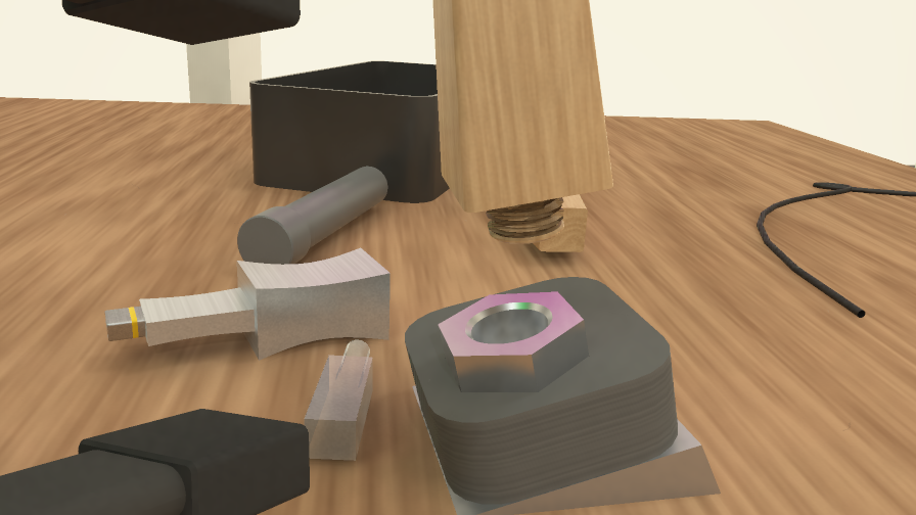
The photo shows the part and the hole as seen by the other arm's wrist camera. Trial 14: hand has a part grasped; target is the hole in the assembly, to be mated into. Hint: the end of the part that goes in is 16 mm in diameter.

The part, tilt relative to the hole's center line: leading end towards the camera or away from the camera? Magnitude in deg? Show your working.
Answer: Leading end at [526, 230]
30 mm back along its center line: [513, 83]
If it were straight, that would be at [501, 84]
The difference has a component of 0.7 px towards the camera
At about 0.89 px/mm, that's 0.7 / 0.89 = 0.8 mm
Its tail end leans asin(0.8 / 30) = 2° that way, so its leading end points away from the camera
So: 2° away
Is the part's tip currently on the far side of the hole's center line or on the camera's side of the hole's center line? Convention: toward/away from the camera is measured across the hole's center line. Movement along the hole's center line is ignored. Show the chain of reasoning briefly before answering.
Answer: Leading end at [526, 230], hole at [508, 322]
Gap along the axis ≈ 19.5 mm
Pushed straight in, it lands at [540, 314]
Its miss has a component of 1.8 px away from the camera
Scale that way ≈ 2.08 px/mm
Offset = 1.8 / 2.08 = 0.9 mm
So: Far side
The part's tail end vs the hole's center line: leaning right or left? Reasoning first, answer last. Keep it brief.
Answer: Leading end at [526, 230]
30 mm back along its center line: [513, 83]
If it were straight, that would be at [501, 84]
The difference has a component of 11.7 px right
At about 5.3 px/mm, that's 11.7 / 5.3 = 2.2 mm
Its tail end leans asin(2.2 / 30) = 4° that way, so its leading end points left
So: Right
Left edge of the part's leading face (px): [491, 234]
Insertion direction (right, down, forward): [0.19, 0.91, 0.37]
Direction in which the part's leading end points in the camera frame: [0.12, 0.91, 0.40]
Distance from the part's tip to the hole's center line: 7.1 mm
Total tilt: 4°
